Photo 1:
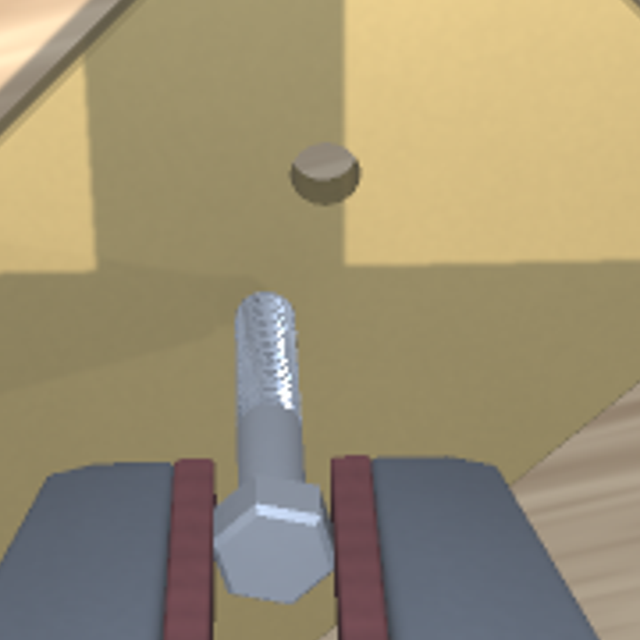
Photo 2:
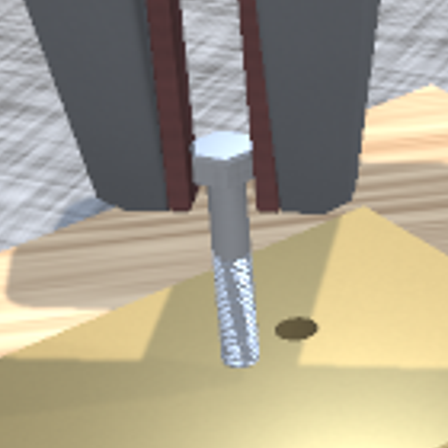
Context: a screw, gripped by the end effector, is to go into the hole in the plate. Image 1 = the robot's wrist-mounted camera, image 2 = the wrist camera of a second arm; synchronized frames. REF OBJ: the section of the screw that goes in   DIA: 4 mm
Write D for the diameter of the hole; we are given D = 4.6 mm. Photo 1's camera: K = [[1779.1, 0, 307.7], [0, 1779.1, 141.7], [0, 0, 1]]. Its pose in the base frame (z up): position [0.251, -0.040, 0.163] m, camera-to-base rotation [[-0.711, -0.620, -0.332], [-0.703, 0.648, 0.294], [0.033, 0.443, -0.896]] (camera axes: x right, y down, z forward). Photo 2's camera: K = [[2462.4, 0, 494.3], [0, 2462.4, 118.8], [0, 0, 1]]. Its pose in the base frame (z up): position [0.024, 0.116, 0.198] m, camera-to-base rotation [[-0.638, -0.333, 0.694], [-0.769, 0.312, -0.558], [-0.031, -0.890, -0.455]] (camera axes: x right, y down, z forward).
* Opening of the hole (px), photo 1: (325, 174)
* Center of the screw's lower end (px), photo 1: (265, 315)
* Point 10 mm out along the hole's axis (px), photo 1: (332, 251)
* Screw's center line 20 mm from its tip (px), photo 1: (272, 505)
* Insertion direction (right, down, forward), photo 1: [-0.03, -0.44, 0.90]
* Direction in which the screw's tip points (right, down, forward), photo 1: [-0.04, -0.44, 0.90]
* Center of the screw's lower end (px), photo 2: (240, 358)
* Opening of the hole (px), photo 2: (296, 328)
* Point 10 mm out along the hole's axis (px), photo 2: (290, 246)
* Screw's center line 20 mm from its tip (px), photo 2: (226, 186)
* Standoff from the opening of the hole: 2.1 mm
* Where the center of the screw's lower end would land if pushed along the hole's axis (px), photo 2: (242, 376)
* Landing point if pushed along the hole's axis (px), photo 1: (264, 299)
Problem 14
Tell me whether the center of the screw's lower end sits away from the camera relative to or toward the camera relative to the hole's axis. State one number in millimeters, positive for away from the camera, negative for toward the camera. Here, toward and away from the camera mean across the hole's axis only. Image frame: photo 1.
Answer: 9.2
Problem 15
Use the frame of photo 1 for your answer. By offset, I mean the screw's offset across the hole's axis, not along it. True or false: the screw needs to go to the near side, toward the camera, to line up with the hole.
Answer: True
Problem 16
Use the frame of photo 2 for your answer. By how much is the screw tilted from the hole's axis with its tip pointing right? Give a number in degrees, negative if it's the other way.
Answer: 0
